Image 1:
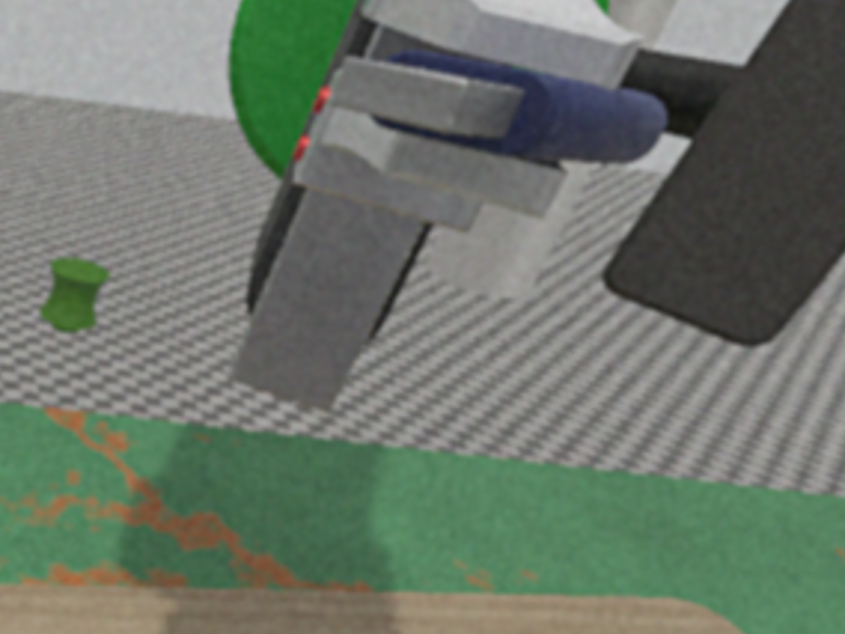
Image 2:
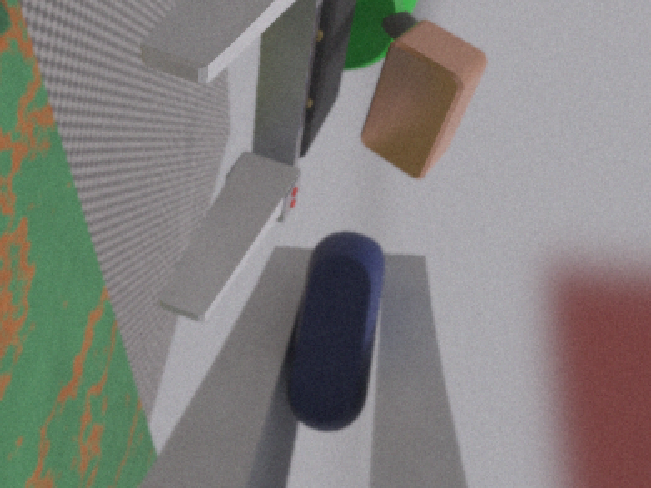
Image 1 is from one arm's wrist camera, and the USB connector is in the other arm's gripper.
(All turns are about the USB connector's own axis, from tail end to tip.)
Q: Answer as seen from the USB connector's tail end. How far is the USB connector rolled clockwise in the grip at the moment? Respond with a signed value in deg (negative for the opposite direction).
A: 4
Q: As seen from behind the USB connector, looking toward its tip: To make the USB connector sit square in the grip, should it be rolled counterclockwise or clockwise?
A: counterclockwise
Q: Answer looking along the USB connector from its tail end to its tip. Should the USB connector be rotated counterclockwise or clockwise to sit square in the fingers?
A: counterclockwise
